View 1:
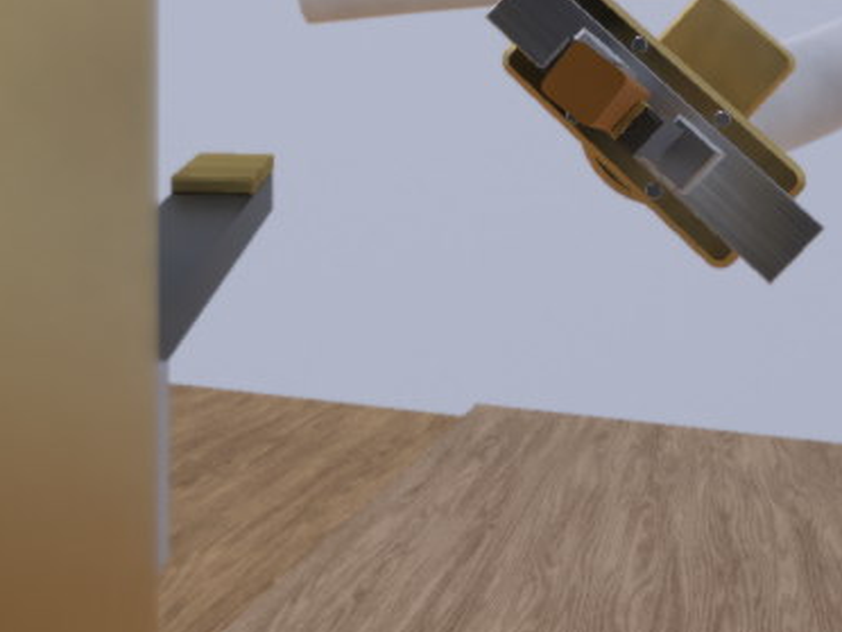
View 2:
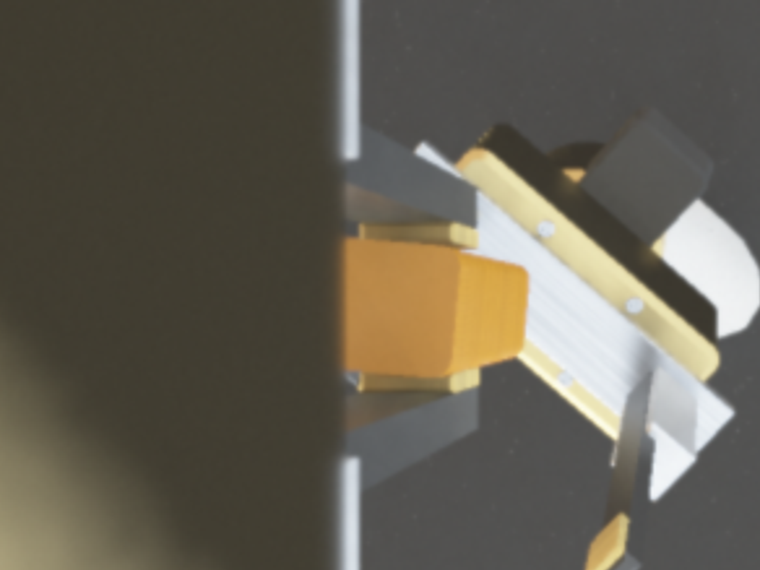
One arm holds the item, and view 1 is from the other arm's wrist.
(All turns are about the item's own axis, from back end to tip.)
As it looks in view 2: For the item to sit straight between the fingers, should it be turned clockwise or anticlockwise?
anticlockwise

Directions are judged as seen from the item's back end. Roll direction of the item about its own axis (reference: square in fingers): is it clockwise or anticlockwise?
clockwise
